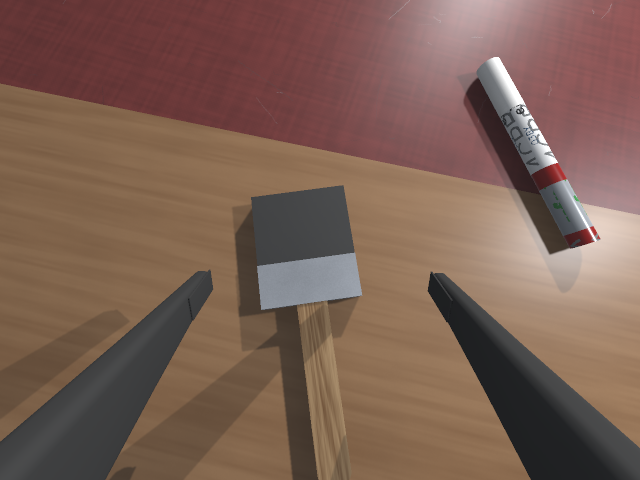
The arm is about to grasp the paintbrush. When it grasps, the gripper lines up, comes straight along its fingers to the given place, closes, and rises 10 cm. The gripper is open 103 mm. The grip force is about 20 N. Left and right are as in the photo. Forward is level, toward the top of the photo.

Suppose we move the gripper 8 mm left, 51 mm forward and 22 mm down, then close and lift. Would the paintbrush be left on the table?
Yes

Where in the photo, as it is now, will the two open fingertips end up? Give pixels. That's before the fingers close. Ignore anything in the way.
(217, 195) and (394, 196)

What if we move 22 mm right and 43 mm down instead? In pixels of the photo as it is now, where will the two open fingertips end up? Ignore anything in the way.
(271, 286) and (440, 288)

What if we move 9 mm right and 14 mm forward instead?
(233, 251) and (445, 252)
